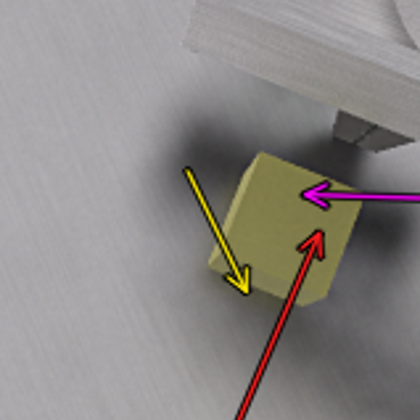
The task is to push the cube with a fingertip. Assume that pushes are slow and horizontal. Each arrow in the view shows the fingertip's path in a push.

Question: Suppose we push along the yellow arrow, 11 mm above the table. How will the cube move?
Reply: It slides, and turns counterclockwise by about 40° (seen from above).
